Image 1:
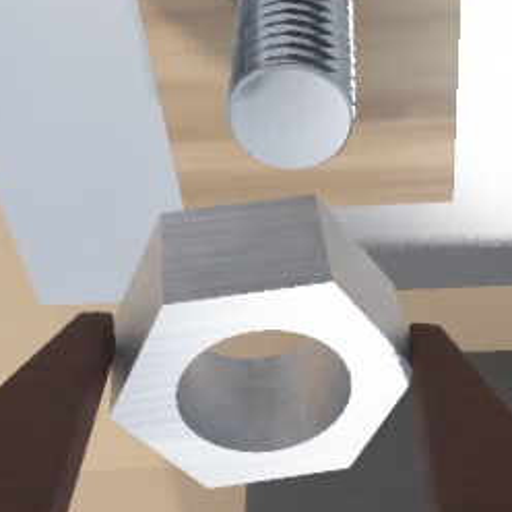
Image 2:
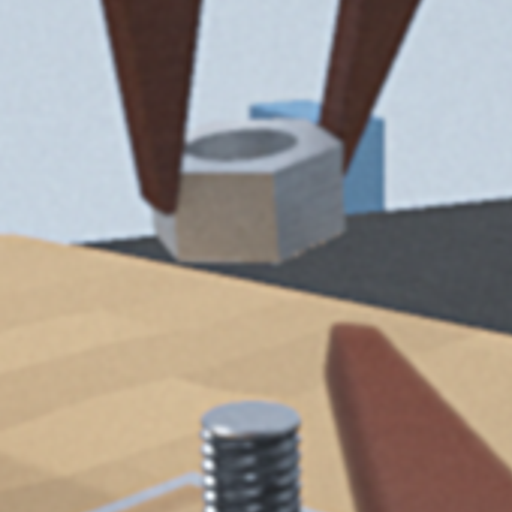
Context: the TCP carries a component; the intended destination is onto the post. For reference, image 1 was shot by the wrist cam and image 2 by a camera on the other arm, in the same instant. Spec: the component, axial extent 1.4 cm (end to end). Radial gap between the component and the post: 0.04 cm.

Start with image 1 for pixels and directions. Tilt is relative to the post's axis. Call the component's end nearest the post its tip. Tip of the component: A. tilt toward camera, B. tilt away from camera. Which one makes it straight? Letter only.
A
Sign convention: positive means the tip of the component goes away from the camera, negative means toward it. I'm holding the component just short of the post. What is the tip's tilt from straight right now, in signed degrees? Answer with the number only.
5
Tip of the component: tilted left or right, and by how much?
Left by 7°
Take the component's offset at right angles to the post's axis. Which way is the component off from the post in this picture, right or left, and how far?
Left, 3.0 mm
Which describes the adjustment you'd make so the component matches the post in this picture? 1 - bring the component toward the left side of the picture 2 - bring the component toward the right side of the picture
2
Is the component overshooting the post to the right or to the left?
left
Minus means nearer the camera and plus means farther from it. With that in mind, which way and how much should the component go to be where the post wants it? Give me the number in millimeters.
-3.0 mm
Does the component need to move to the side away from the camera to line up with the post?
No
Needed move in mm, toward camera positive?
3.0 mm
